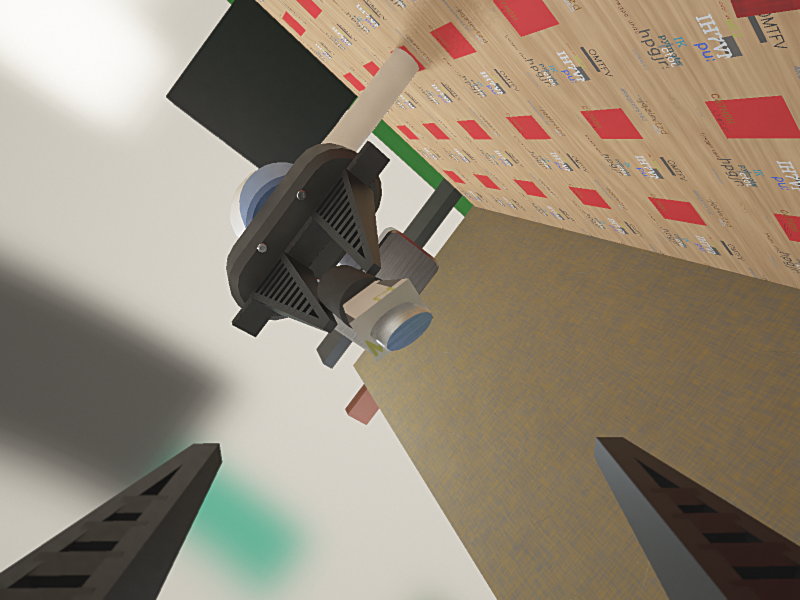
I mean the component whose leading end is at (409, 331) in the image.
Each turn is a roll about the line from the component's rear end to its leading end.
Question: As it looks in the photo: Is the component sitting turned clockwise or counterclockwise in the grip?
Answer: clockwise
